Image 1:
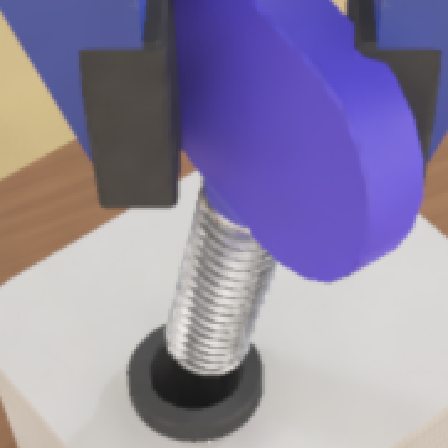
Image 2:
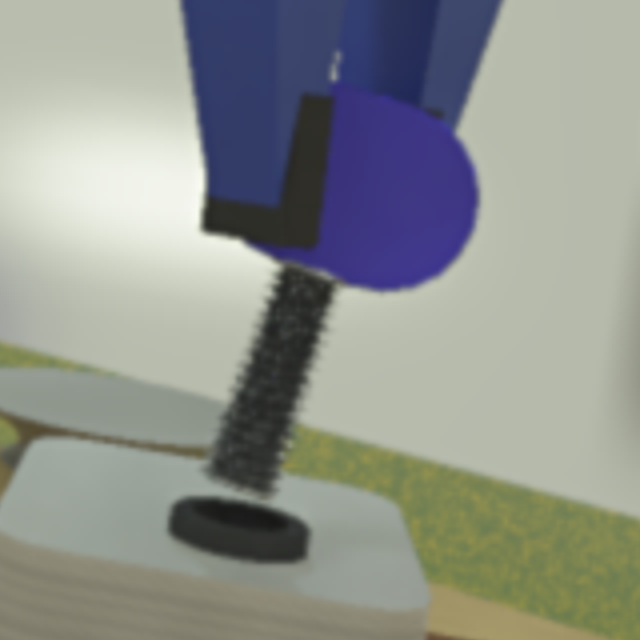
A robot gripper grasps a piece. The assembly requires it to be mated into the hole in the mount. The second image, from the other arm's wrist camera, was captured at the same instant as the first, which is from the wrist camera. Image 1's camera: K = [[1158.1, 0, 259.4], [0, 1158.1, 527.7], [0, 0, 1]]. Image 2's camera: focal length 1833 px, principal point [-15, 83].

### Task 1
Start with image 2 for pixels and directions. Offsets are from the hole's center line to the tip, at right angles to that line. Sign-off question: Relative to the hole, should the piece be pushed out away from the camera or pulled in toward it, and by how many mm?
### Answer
In toward the camera, 2 mm
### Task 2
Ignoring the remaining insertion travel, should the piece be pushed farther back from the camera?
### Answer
No.
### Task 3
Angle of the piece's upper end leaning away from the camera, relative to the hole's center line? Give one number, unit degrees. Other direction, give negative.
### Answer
7
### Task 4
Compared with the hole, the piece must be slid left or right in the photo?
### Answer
Right
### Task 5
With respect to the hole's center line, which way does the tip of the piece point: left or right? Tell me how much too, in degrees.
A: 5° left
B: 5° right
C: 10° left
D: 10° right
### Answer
C
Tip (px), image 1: [206, 340]
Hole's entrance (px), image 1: [195, 370]
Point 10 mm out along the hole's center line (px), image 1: [190, 317]
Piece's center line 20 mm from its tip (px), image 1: [237, 235]
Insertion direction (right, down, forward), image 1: [0.00, 0.47, 0.89]
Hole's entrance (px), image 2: [241, 515]
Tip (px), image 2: [236, 486]
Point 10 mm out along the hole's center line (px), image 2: [254, 430]
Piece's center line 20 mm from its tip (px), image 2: [292, 323]
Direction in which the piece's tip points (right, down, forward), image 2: [-0.34, 0.94, -0.05]
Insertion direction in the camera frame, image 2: [-0.14, 0.99, 0.03]
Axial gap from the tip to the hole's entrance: 0.003 m
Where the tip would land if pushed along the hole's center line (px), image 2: [233, 508]
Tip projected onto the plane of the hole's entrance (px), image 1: [207, 354]
